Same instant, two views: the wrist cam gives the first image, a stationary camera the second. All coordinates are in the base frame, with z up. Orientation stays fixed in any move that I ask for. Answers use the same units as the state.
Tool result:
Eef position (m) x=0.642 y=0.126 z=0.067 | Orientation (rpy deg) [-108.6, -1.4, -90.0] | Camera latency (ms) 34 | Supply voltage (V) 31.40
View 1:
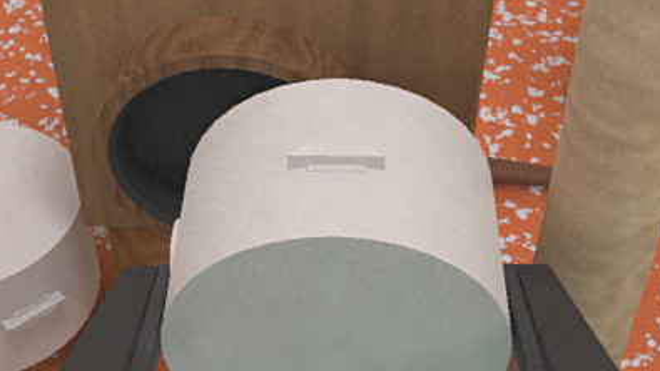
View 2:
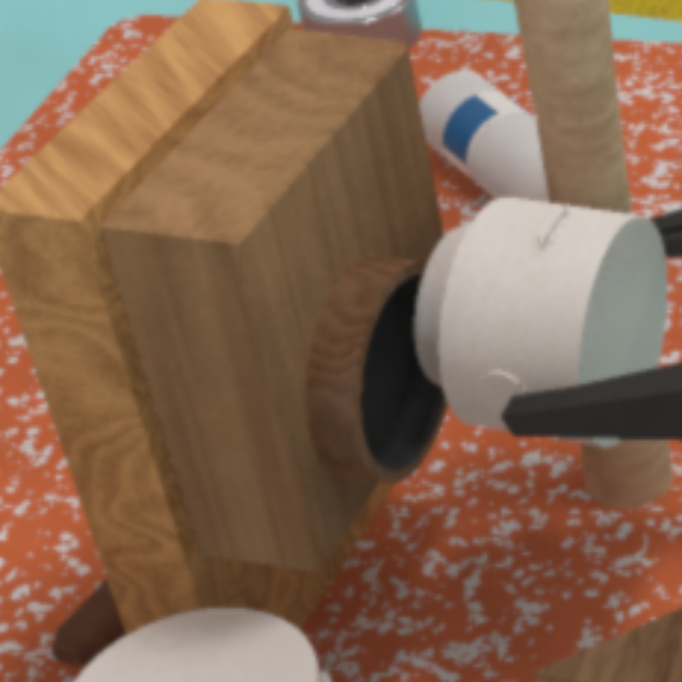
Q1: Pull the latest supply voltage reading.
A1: 31.40 V
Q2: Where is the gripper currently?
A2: x=0.642 y=0.126 z=0.067
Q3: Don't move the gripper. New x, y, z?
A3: x=0.642 y=0.126 z=0.067
